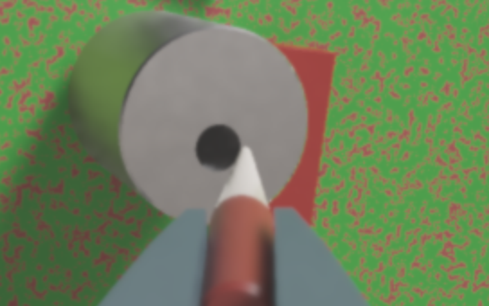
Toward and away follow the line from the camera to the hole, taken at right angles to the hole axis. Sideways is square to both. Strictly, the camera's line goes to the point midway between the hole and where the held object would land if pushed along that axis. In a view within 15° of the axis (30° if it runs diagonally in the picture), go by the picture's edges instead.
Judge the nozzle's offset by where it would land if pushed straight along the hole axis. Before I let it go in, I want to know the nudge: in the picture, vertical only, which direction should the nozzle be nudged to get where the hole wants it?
Down

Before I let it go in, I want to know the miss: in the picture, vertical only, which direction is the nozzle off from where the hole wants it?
Up

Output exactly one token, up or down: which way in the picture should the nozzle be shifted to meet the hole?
down

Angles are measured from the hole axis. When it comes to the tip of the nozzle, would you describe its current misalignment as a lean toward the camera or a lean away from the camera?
Away

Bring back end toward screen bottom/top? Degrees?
Toward screen top, 14°

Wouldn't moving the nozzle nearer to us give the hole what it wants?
No
